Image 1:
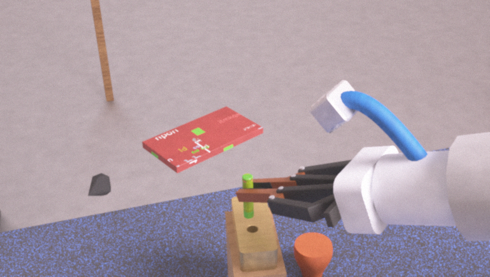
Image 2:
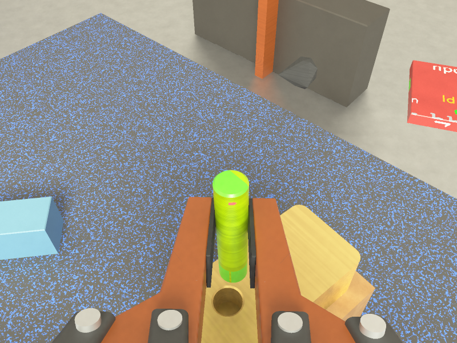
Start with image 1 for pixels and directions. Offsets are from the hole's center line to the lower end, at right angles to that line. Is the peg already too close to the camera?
No
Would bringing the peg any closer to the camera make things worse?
No
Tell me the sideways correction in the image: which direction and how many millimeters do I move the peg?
Right, 3 mm
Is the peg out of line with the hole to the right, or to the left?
left
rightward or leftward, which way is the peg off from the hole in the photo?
leftward
